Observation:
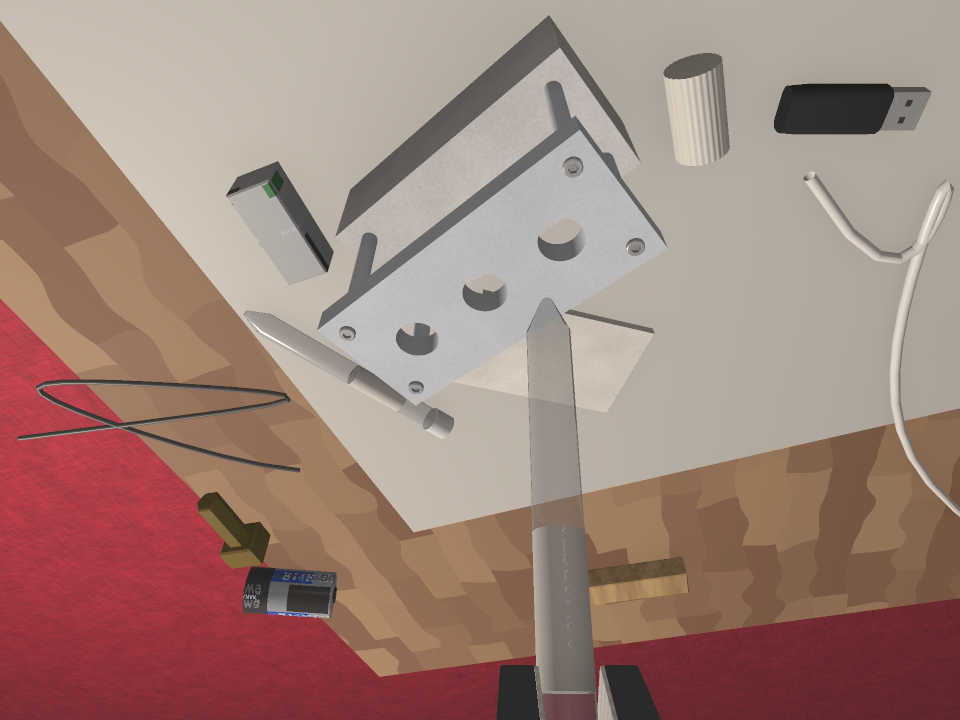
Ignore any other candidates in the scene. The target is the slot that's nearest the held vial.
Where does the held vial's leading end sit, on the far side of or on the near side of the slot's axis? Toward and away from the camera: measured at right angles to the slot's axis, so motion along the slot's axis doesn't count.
Far side

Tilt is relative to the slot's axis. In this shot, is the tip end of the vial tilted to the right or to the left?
It's tilted to the right.

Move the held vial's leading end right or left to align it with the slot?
Right

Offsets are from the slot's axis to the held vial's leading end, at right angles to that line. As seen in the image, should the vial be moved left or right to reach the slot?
Right

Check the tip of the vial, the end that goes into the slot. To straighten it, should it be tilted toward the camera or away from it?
Away from it

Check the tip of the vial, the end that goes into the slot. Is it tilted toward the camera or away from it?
Toward the camera

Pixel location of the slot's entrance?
[561, 240]

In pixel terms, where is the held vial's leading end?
[546, 300]

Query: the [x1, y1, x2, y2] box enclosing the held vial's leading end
[541, 297, 552, 303]

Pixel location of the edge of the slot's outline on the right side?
[586, 236]

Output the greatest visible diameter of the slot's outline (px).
49 px

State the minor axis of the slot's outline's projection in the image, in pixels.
41 px

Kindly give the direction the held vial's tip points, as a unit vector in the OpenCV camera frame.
[0.01, -0.86, 0.51]

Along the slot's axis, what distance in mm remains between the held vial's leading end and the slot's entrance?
15 mm

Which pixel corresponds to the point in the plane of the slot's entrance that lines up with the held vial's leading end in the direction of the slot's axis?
[541, 262]
